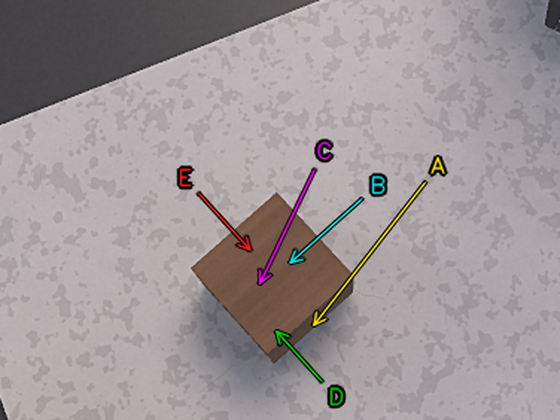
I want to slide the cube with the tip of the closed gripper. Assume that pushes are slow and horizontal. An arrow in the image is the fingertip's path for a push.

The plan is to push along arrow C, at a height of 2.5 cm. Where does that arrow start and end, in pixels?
From [314, 169] to [260, 283]

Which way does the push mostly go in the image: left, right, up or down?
down

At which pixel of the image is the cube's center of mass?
[275, 280]

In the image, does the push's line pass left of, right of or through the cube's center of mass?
Left of it

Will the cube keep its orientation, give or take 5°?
No
